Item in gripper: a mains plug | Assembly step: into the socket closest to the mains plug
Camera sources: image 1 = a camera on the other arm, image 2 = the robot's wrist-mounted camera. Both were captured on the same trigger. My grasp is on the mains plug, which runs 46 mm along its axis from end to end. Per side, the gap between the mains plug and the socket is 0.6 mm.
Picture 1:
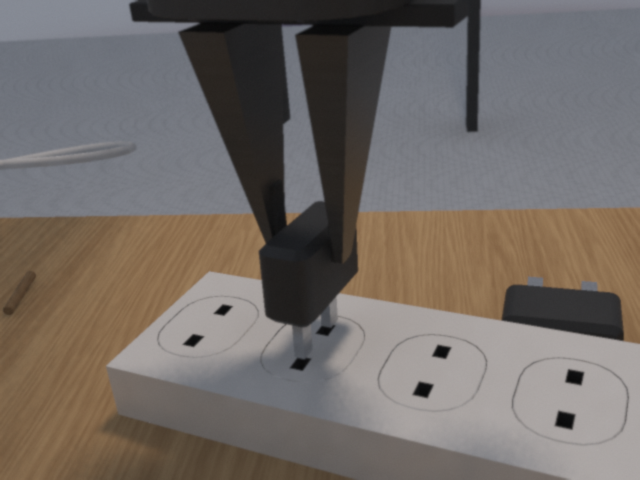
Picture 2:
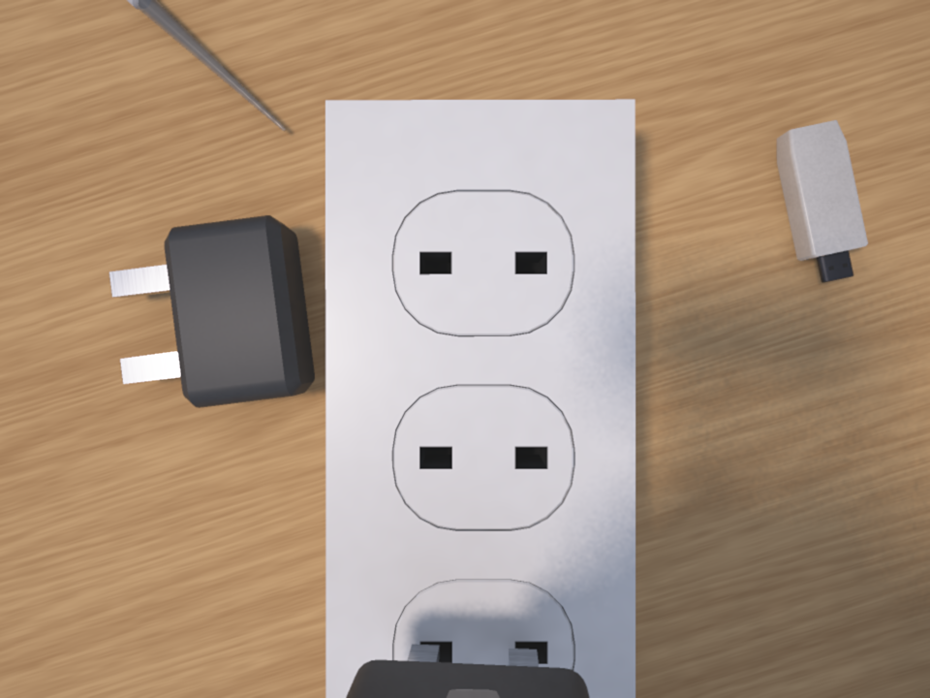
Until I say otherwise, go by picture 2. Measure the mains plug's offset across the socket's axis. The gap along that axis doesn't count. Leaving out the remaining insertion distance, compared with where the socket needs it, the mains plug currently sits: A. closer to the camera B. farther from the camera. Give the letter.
A

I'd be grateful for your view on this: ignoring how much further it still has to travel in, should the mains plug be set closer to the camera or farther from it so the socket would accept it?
farther

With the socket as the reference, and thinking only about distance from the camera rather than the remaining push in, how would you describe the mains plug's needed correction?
Further from the camera

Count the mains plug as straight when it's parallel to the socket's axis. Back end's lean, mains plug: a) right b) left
b

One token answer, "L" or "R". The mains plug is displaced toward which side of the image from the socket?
L

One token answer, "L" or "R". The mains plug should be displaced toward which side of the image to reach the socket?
R
